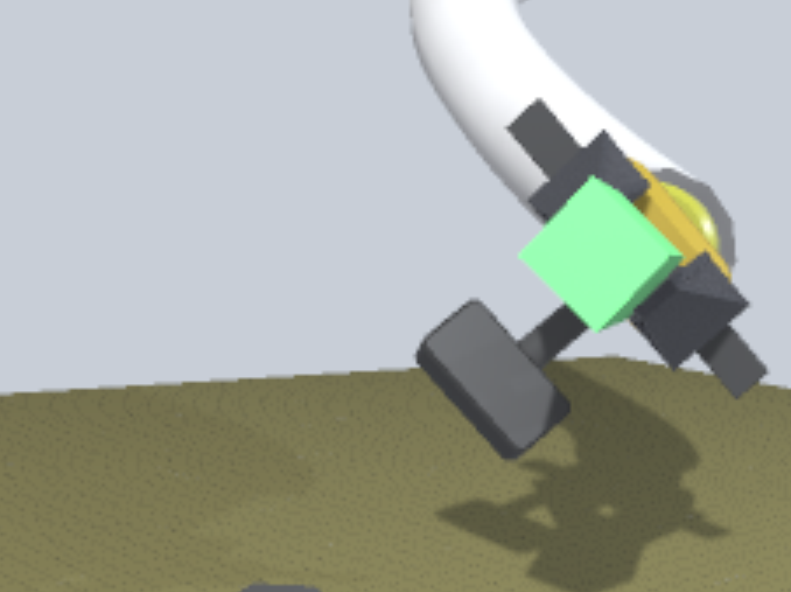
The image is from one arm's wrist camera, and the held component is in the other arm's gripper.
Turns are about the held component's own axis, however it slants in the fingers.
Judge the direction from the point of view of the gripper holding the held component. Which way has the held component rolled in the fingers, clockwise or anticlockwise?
clockwise

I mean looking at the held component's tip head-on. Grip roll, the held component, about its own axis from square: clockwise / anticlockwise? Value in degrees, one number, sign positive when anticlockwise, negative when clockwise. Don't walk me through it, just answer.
5
